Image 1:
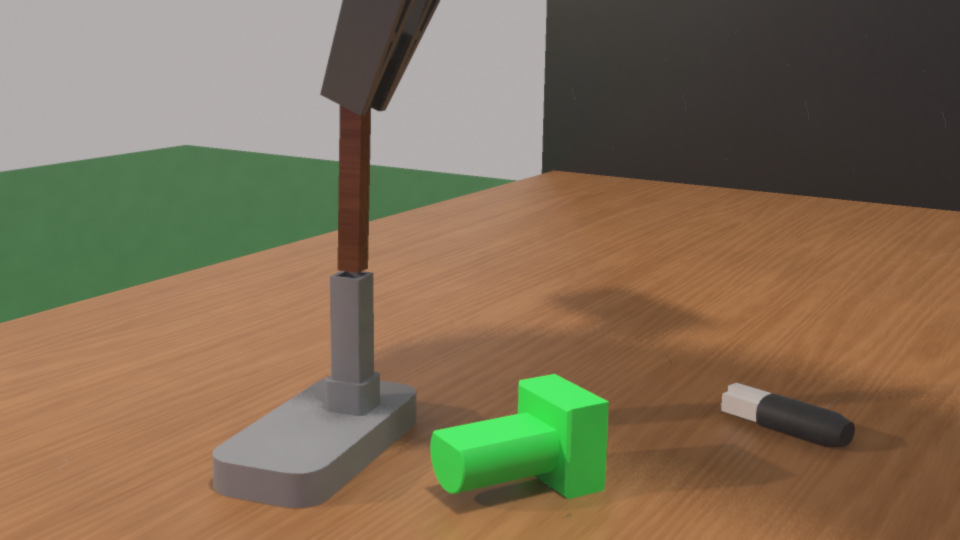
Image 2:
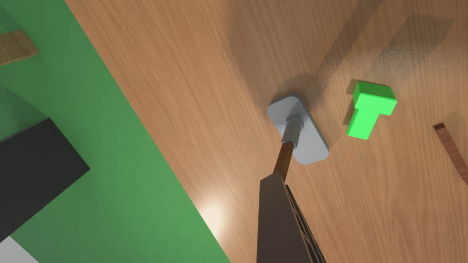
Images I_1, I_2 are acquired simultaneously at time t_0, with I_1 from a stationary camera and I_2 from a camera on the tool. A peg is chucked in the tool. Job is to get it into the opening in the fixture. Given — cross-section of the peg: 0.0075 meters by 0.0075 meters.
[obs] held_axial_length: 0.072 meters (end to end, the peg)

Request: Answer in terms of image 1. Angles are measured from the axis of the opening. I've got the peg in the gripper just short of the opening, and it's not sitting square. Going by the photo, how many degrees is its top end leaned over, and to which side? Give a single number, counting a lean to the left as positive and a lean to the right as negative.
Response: -2°
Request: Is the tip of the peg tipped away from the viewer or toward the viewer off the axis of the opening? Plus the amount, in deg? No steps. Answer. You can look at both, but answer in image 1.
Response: 1° toward
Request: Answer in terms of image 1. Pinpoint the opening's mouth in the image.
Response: [351, 274]
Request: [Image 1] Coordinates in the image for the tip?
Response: [352, 269]
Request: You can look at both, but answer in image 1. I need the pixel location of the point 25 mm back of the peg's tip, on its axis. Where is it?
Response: [354, 194]
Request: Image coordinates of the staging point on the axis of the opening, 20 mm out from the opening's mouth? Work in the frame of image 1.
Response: [350, 214]
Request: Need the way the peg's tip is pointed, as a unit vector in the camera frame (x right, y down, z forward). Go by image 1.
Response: [-0.04, 0.98, 0.22]
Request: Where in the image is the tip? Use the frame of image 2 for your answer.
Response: [288, 145]
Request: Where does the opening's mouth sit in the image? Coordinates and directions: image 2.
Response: [288, 145]
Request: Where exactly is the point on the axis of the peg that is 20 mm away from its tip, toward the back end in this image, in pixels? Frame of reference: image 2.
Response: [284, 158]
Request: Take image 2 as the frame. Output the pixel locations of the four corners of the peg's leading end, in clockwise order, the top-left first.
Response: [282, 143], [289, 140], [293, 147], [286, 149]
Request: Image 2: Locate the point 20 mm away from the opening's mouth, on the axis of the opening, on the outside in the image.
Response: [285, 158]
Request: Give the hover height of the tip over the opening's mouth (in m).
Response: 0.0015
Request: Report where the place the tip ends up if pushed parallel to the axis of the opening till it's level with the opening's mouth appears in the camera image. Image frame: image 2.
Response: [288, 144]
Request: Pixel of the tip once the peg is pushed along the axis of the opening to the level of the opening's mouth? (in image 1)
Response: [352, 274]
